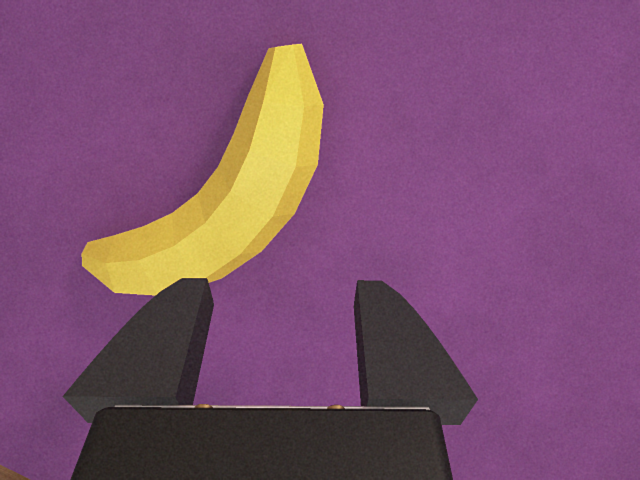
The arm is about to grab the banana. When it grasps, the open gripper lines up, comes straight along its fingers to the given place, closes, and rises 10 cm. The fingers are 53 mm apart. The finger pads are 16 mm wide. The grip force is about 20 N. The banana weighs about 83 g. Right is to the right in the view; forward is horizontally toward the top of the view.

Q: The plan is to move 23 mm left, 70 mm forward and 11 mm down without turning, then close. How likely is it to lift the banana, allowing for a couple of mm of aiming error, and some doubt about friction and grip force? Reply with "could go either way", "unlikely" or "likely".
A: unlikely
